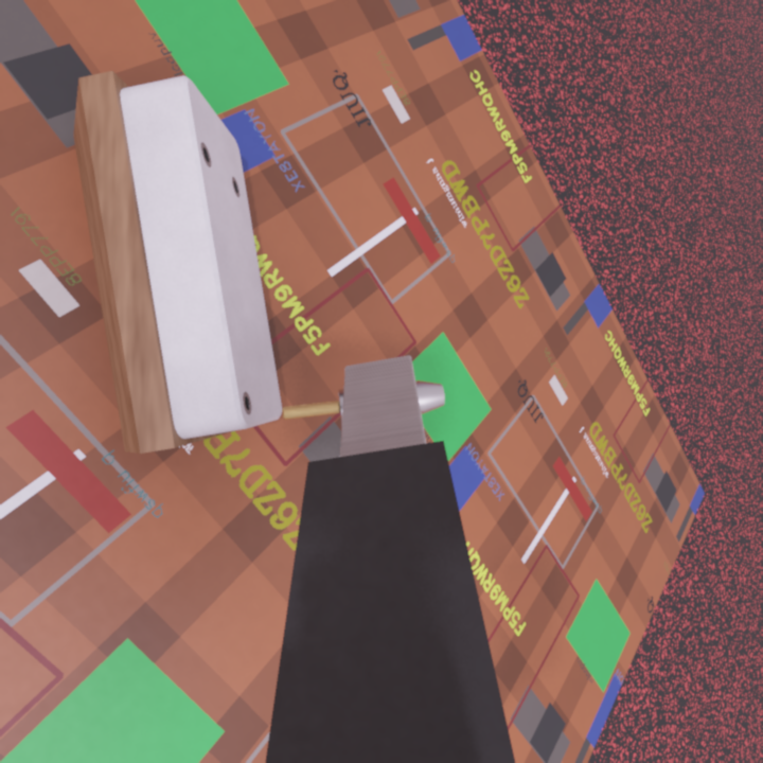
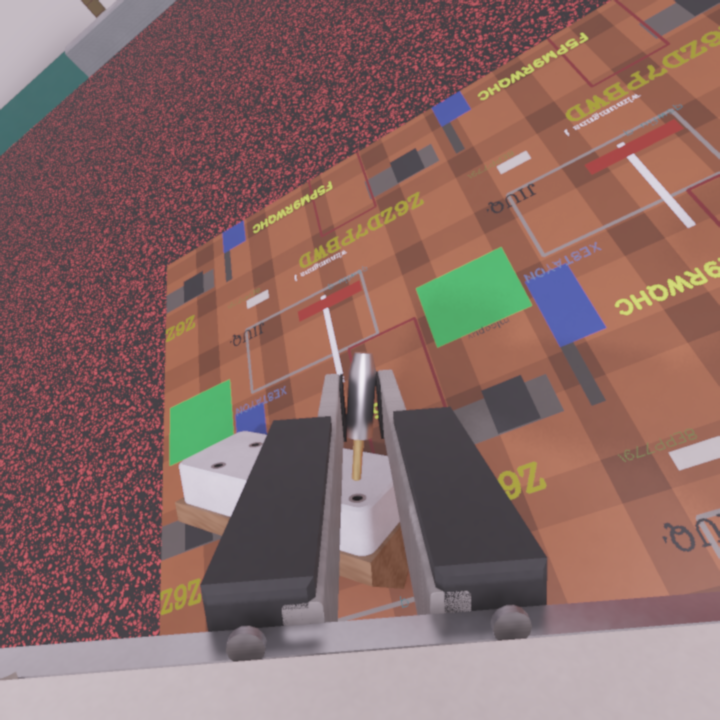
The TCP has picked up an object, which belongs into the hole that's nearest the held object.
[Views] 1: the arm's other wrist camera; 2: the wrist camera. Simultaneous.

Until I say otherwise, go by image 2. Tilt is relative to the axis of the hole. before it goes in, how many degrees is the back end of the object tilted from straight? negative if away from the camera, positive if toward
-6°
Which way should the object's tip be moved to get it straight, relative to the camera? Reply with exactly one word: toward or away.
away
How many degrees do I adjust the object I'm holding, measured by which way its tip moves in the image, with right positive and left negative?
8°
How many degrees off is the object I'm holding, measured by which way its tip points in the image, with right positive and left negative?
-8°
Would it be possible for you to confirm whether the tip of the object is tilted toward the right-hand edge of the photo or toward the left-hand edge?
It is tilted toward the left-hand edge.
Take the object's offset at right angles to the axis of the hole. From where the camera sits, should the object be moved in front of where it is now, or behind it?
behind
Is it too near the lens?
Yes
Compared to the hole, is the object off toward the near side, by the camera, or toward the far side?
Toward the near side, 9 mm.
